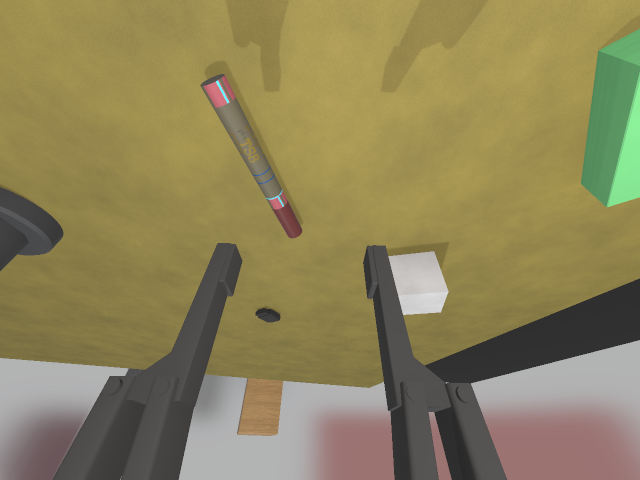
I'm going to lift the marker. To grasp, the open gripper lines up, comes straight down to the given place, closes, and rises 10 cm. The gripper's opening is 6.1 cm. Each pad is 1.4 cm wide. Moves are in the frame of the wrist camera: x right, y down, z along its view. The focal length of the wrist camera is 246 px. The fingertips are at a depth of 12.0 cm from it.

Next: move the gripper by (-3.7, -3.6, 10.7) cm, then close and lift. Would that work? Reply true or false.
true

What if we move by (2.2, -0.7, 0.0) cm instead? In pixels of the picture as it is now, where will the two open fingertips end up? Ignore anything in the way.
(284, 238) and (409, 240)

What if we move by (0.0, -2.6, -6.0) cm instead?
(158, 159) and (410, 161)

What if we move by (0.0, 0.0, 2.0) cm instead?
(250, 250) and (358, 252)

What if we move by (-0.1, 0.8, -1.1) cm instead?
(228, 272) and (367, 274)
